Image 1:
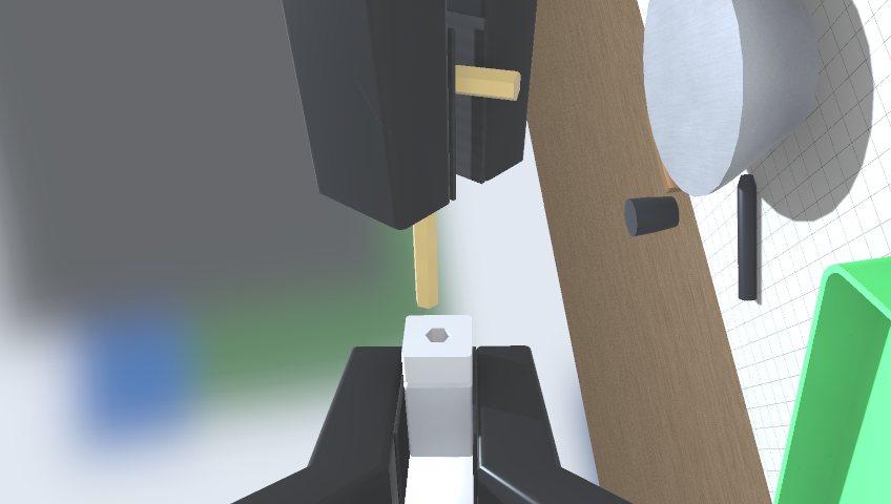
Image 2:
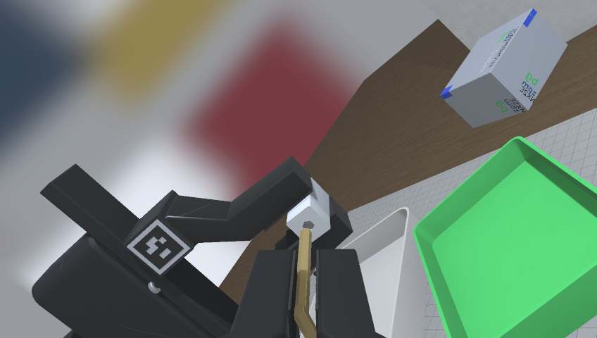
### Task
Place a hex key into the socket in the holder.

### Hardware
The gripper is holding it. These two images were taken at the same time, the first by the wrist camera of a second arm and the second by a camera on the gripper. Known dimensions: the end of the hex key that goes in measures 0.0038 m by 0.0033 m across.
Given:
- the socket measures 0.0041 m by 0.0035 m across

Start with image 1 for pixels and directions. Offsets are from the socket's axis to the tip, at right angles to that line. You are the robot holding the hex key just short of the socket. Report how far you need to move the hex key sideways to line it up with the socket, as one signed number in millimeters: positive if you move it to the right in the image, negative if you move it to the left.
+1.4 mm
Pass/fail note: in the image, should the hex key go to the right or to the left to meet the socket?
To the right
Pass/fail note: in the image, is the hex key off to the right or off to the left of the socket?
Off to the left
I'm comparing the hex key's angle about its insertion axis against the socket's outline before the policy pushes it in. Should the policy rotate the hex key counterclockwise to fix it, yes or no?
Yes.
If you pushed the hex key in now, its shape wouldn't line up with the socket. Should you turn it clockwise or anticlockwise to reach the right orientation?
Turn it anticlockwise.
